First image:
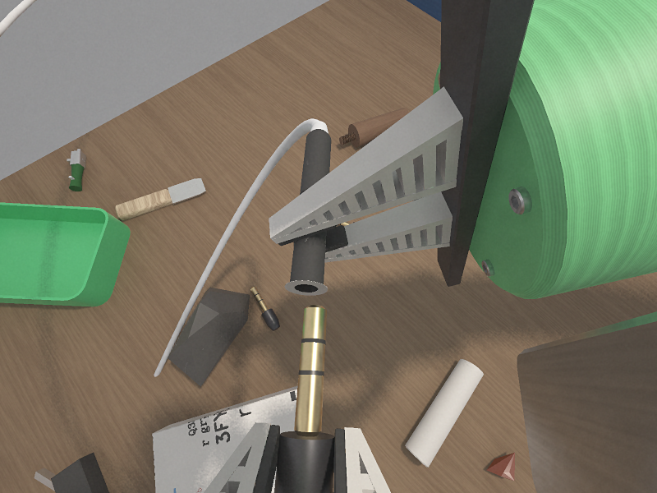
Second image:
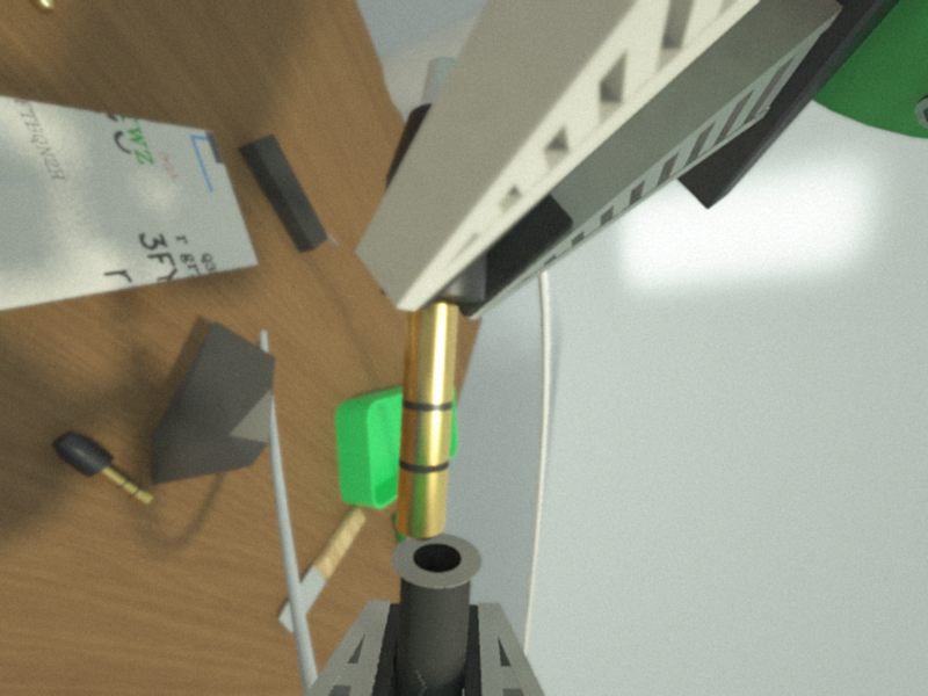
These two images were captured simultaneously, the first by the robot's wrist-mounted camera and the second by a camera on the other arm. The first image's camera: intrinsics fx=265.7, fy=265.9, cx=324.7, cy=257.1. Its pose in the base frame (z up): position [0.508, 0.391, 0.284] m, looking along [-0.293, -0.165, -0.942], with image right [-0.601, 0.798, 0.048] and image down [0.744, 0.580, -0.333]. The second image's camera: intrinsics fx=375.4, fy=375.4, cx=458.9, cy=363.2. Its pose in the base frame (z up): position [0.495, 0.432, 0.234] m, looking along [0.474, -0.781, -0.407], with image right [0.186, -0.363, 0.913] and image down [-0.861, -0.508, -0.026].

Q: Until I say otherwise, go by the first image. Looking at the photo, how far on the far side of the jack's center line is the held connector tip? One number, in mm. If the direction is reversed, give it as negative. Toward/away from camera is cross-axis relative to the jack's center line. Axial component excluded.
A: 1.2
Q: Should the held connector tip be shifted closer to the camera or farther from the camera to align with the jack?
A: Closer
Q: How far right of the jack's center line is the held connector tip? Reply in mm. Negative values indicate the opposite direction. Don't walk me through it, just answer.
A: 3.0
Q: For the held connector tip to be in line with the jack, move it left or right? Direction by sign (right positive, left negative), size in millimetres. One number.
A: -3.0
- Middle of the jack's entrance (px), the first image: (306, 288)
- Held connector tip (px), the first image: (315, 307)
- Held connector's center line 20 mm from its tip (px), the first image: (310, 386)
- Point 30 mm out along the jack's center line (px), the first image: (296, 410)
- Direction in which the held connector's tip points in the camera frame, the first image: [0.05, -0.89, 0.45]
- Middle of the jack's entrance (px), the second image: (437, 557)
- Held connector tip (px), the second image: (420, 531)
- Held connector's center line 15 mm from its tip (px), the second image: (426, 417)
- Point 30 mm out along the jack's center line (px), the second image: (450, 337)
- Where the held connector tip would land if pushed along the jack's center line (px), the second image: (418, 566)
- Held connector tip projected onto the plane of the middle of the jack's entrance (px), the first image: (316, 290)
